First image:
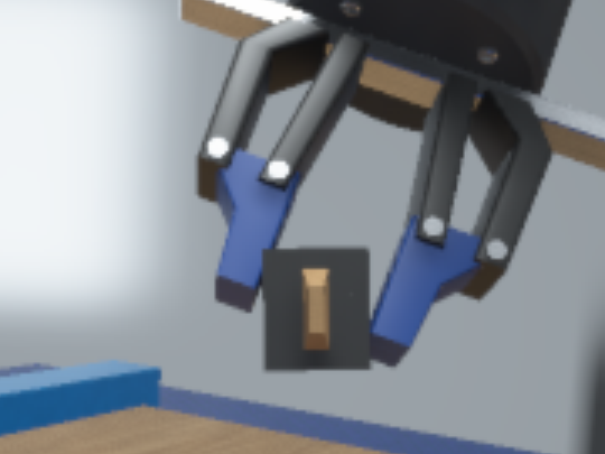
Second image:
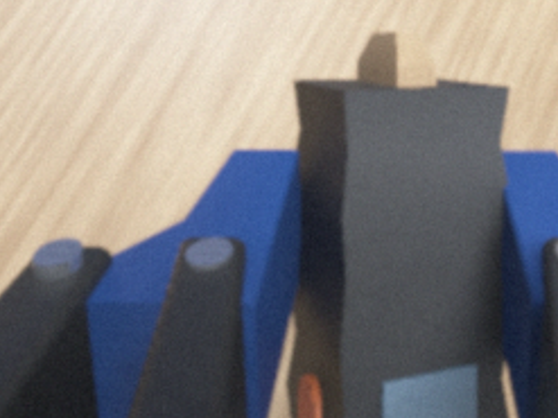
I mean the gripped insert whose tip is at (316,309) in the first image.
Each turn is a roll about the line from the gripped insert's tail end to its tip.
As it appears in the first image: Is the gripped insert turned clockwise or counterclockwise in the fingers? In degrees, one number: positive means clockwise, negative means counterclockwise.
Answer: -22
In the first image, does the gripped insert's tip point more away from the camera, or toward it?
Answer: toward
